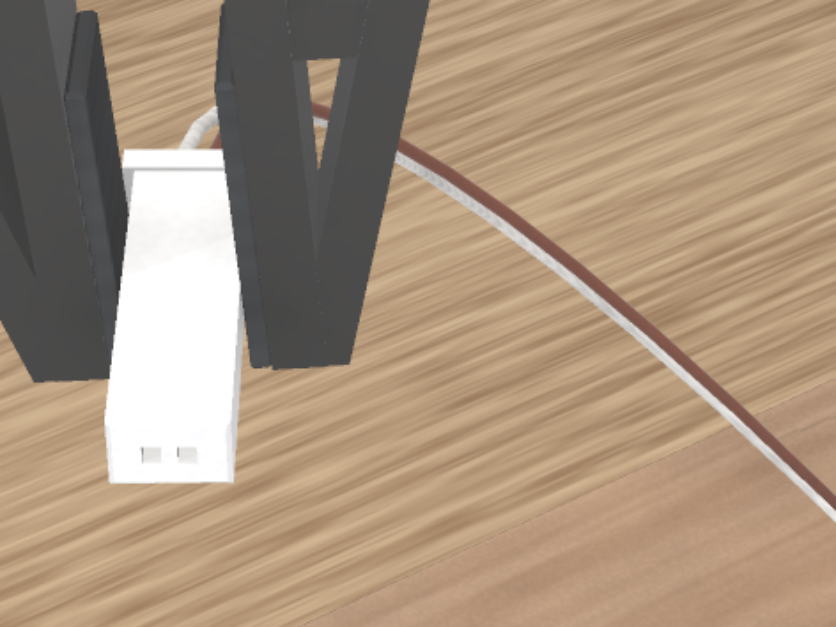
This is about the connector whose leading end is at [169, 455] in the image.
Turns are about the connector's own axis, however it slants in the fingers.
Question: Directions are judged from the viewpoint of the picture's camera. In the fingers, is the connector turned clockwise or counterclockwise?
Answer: Clockwise
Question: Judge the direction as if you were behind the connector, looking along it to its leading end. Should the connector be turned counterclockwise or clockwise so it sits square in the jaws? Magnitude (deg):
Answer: Clockwise, 3.9°
